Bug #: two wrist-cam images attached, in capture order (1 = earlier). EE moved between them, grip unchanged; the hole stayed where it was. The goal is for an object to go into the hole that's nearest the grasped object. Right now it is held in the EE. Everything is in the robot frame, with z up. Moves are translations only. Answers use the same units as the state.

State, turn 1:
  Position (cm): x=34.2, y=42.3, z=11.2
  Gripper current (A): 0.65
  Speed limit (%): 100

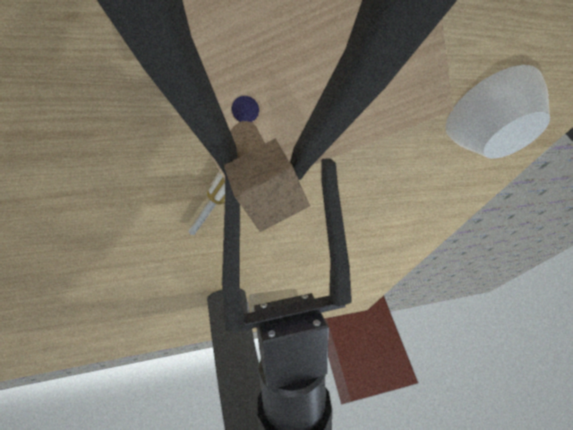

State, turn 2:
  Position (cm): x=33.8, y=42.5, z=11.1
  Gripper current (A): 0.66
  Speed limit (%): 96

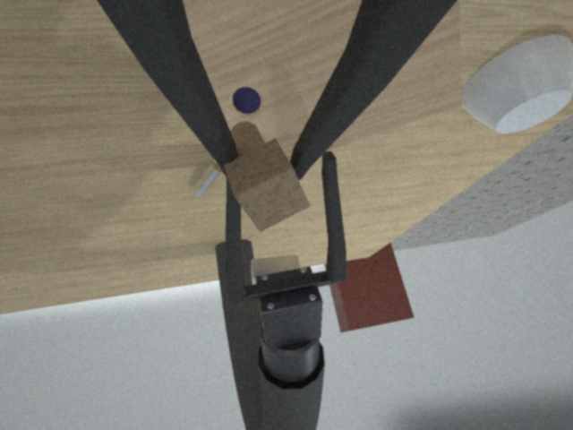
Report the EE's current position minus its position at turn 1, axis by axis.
x=-0.4, y=0.2, z=-0.1
